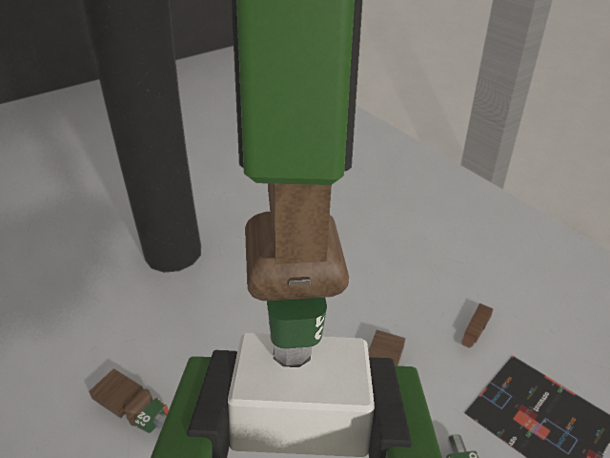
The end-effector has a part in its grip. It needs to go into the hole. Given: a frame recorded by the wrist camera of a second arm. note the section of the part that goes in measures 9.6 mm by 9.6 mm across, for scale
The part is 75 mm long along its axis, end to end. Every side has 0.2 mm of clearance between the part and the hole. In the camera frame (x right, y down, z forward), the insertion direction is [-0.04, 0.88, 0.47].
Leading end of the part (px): (292, 351)
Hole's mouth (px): (292, 354)
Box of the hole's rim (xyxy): [272, 341, 310, 367]
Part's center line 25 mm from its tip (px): (293, 282)
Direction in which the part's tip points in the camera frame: [-0.03, 0.79, 0.61]
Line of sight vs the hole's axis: 49°
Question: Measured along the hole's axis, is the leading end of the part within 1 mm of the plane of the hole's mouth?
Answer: Yes
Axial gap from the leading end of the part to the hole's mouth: 1.0 mm
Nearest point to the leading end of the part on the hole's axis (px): (292, 351)
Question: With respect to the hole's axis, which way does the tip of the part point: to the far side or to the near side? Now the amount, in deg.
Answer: 10° to the far side
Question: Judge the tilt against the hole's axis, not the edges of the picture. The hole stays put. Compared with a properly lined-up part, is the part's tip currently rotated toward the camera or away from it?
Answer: The tip is rotated 10° away from the camera.
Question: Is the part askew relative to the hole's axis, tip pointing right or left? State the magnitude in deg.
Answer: 1° right
